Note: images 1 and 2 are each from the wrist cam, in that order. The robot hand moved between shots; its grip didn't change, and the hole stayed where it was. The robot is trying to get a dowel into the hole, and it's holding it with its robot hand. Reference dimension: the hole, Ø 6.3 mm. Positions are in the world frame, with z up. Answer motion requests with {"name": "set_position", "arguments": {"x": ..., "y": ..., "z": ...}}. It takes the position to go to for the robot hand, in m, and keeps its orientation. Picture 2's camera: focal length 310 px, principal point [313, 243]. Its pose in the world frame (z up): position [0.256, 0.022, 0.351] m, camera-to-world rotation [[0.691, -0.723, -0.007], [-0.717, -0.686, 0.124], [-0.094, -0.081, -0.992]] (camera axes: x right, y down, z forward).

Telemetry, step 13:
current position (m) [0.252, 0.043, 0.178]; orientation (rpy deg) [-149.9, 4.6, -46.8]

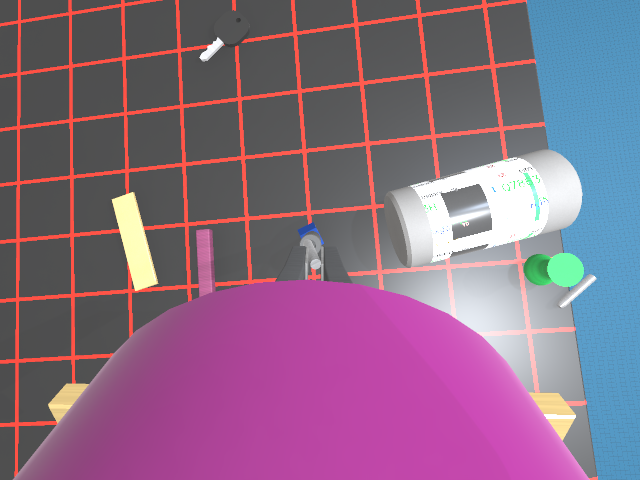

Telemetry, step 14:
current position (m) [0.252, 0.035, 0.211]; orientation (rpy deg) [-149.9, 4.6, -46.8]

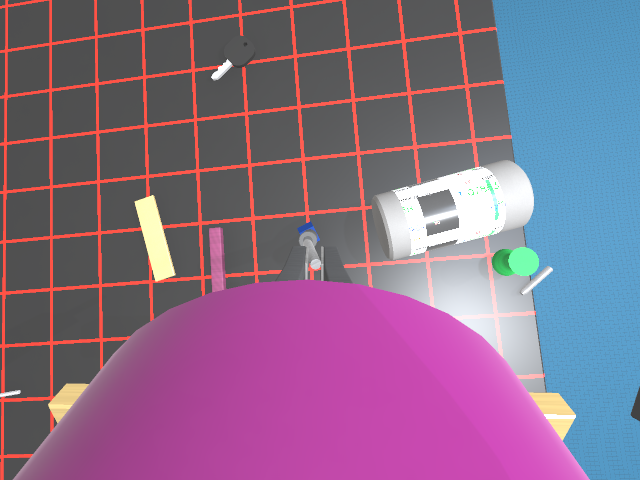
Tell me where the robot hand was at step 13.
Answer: [0.252, 0.043, 0.178]
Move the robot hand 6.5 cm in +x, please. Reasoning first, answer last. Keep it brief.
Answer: Now at [0.252, 0.035, 0.211]
Move by [0.065, 0.000, 0.000]
x: 0.252 + 0.065 = 0.317
y: 0.035 + 0.000 = 0.035
z: 0.211 + 0.000 = 0.211
Answer: {"name": "set_position", "arguments": {"x": 0.317, "y": 0.035, "z": 0.211}}
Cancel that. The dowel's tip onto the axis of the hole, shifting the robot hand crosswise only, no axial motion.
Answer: {"name": "set_position", "arguments": {"x": 0.250, "y": 0.034, "z": 0.211}}
